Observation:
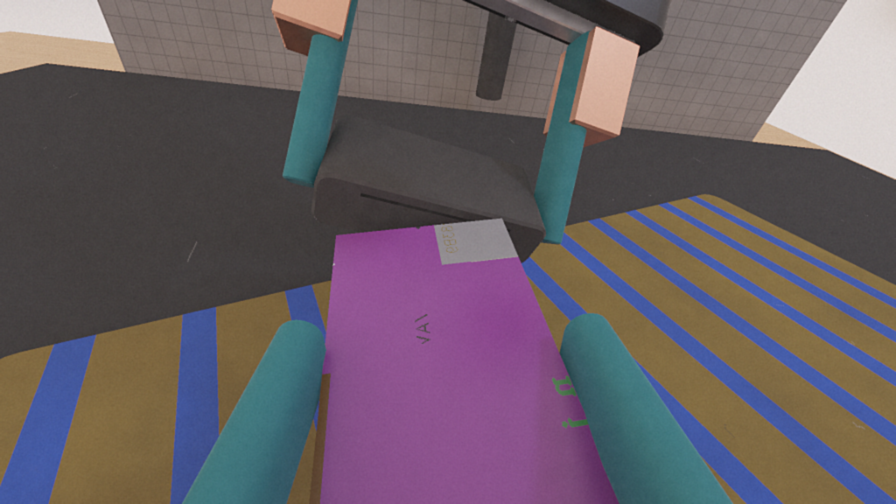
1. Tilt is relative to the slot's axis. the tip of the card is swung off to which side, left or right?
left

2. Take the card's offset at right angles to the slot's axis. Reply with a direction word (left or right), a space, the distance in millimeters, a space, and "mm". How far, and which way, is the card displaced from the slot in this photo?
left 6.4 mm

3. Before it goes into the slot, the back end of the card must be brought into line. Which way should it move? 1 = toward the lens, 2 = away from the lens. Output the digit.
2

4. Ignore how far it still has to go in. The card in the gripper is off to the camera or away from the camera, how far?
To the camera, 1.3 mm.

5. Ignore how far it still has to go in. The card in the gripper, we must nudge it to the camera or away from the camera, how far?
Away from the camera, 1.3 mm.

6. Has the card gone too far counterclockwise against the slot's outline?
Yes

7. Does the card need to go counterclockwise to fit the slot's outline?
No
